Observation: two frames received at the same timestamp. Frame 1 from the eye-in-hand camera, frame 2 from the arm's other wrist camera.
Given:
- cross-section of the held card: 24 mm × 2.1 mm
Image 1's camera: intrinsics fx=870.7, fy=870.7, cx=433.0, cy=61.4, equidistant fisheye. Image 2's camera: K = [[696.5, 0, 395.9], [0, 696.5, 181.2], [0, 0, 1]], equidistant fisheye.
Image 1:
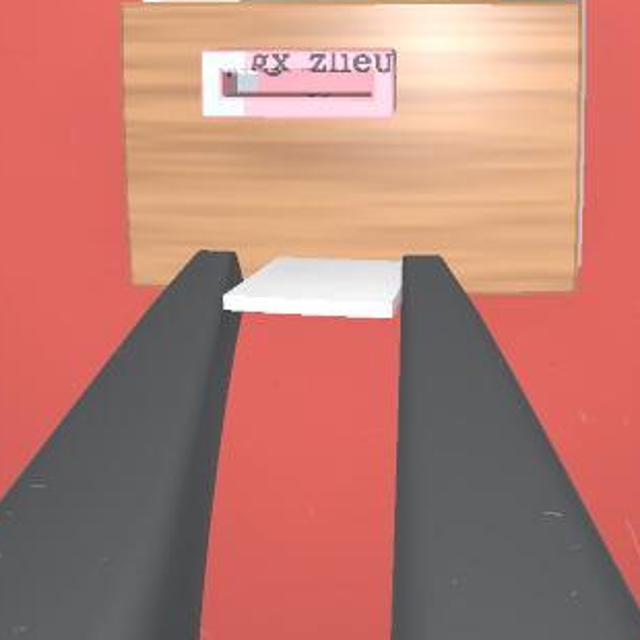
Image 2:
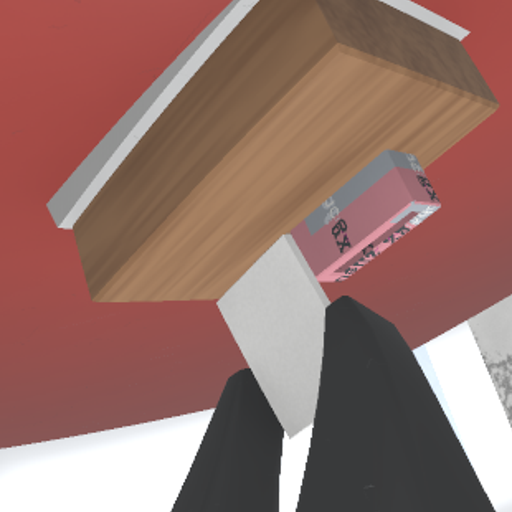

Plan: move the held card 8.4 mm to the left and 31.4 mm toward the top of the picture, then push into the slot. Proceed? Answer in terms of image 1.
Not yet. Swing the held card's back end 4° to the right and 5° toward the bottom of the picture, pivoting on its leading end. Then make that move, and push it straight in.
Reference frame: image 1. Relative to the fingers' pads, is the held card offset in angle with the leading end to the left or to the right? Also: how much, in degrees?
Right, 4°
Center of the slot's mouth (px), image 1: [295, 84]
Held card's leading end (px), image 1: [345, 265]
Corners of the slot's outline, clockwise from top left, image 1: [220, 71], [371, 71], [371, 97], [221, 96]
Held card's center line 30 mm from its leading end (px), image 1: [308, 304]
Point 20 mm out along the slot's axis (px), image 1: [273, 93]
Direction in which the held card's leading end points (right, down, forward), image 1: [0.07, 0.04, 1.00]
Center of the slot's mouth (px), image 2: [375, 245]
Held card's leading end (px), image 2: [251, 269]
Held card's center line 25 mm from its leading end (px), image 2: [312, 379]
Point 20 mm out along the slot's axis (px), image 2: [413, 323]
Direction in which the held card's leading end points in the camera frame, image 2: [-0.52, -0.78, 0.36]
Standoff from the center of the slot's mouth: 1.1 mm
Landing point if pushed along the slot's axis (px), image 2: [249, 264]
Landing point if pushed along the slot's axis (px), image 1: [346, 263]
